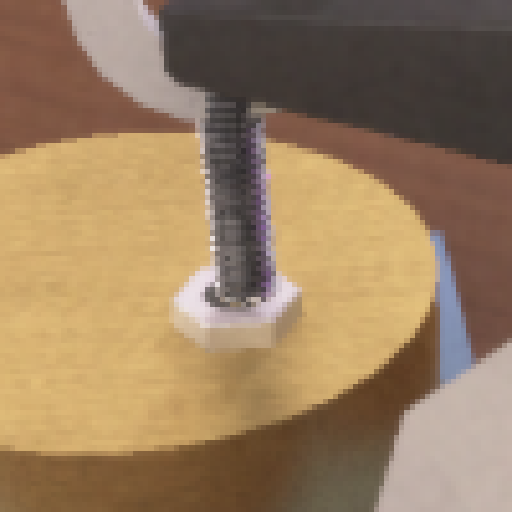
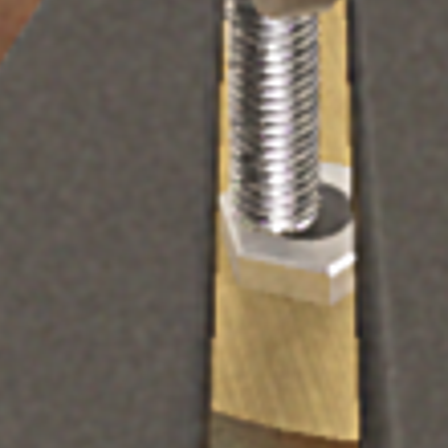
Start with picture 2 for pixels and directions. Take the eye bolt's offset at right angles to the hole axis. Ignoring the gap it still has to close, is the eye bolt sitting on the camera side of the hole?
Yes

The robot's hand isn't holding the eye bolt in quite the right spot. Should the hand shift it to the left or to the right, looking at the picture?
It should shift it to the right.

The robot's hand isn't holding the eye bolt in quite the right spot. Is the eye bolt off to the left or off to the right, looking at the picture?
It's off to the left.

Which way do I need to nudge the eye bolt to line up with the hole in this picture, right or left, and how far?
Right, 3 mm
